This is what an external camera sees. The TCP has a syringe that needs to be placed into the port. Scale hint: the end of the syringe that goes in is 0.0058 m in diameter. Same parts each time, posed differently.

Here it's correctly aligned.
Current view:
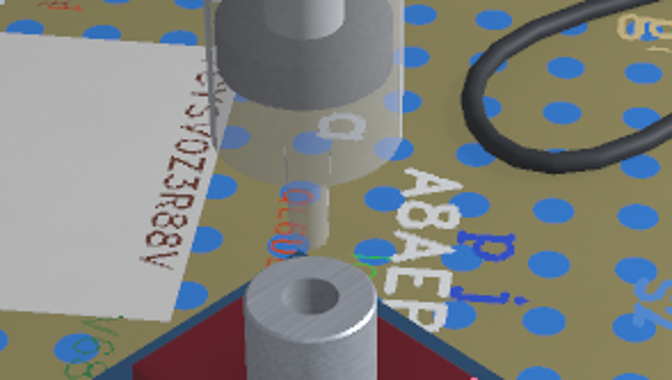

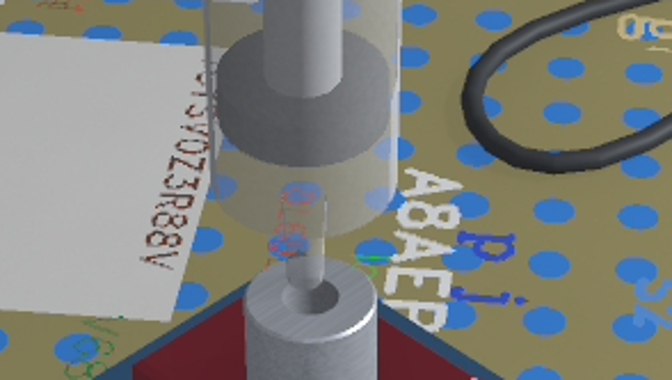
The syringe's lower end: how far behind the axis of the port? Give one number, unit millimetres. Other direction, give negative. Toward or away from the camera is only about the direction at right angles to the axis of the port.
+3.4
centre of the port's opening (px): [310, 296]

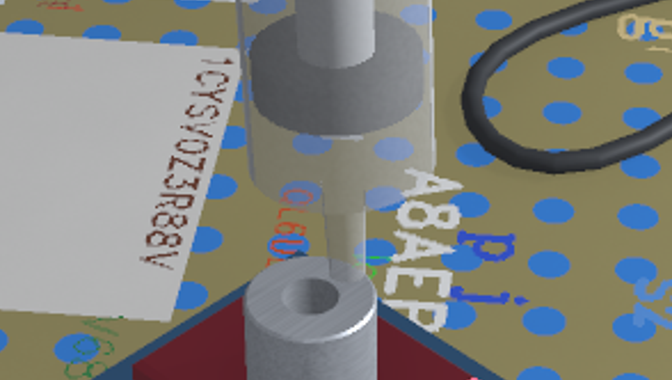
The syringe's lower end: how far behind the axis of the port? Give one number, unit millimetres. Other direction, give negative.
+1.6
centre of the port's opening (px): [310, 296]

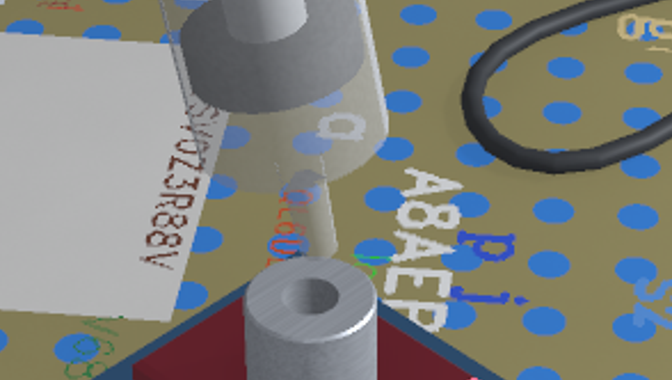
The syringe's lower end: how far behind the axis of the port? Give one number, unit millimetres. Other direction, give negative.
-3.3
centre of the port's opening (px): [310, 296]
